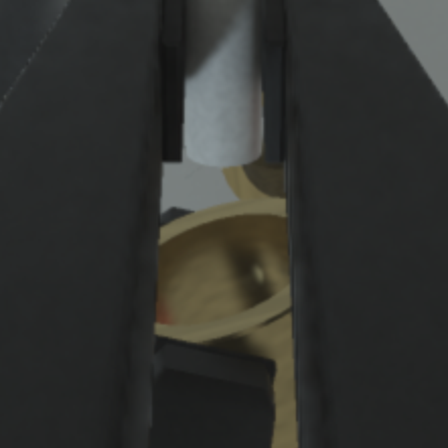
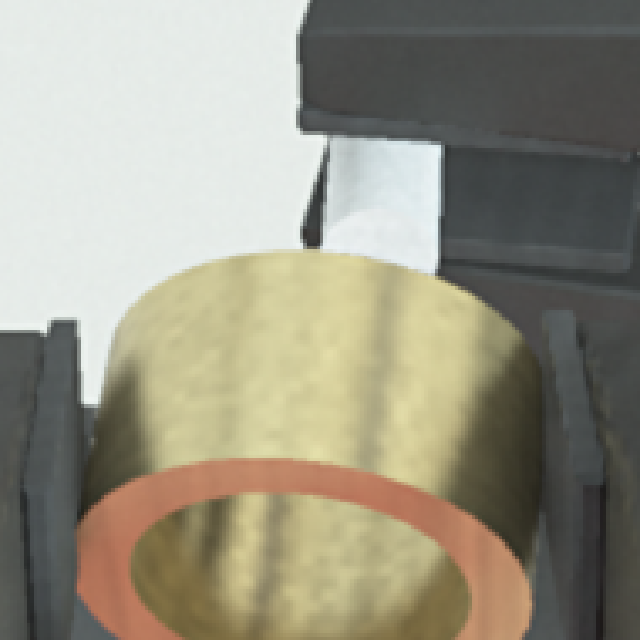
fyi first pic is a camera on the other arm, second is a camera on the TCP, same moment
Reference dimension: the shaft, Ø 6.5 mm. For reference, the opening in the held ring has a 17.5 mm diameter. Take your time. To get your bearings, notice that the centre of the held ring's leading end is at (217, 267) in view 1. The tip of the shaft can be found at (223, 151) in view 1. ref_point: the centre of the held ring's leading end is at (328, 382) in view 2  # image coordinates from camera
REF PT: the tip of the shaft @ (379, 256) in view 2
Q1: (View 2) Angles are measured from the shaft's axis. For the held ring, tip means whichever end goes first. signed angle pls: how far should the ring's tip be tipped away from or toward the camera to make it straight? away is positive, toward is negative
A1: +17°
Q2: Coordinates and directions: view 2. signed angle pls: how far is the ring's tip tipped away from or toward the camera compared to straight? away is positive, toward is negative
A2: -17°
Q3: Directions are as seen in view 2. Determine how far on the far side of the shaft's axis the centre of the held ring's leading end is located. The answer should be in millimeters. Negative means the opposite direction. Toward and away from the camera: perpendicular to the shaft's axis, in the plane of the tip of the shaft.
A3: -0.4
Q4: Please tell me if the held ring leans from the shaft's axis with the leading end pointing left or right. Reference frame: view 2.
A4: right
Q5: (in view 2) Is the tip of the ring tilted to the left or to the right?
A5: The tip is tilted to the right.
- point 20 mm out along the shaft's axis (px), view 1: (223, 357)
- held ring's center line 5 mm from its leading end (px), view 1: (233, 312)
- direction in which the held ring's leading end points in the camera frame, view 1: [-0.28, -0.89, -0.35]
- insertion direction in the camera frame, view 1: [0.00, -0.96, -0.29]
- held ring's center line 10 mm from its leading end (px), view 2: (306, 541)
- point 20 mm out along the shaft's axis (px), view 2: (367, 485)
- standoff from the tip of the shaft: 12.2 mm
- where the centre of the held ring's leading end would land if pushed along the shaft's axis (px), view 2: (338, 248)
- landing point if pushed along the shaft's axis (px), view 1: (217, 141)
